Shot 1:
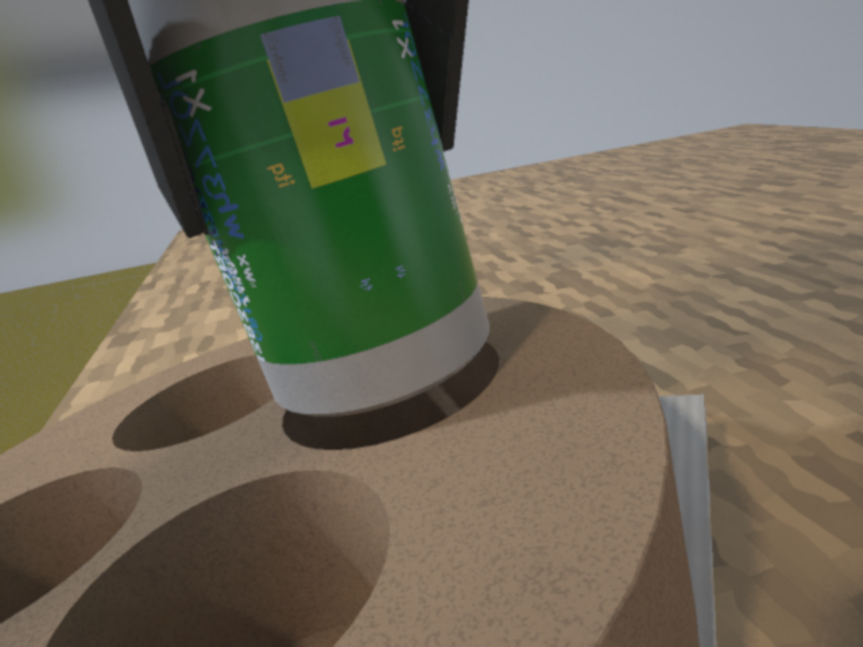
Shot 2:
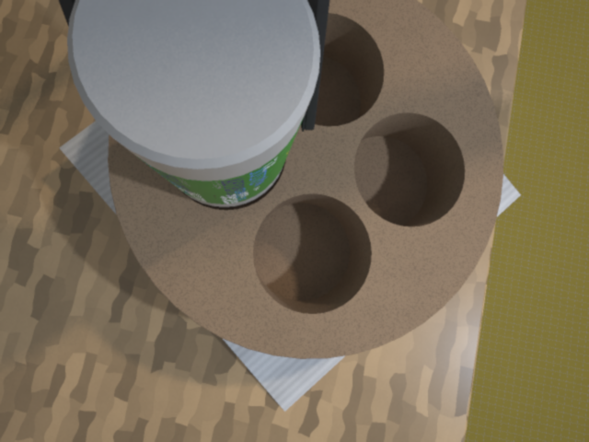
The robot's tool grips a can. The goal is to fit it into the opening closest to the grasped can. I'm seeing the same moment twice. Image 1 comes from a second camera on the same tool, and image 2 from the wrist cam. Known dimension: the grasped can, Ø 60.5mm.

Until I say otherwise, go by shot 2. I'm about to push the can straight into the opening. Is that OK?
Yes. It's lined up and straight, so slide it straight in.
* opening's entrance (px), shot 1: x=390, y=383
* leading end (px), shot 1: x=383, y=359
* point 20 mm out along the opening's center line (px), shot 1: x=368, y=318
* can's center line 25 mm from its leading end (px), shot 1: x=354, y=274
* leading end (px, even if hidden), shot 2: x=224, y=145
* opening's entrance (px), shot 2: x=226, y=149
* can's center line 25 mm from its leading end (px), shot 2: x=220, y=131
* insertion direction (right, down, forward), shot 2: [-0.11, 0.05, 0.99]
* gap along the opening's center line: 7.6 mm
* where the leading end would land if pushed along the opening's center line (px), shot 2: x=225, y=149
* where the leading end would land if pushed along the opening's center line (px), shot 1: x=391, y=383
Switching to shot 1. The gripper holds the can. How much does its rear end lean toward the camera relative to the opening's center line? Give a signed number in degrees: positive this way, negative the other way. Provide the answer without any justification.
0
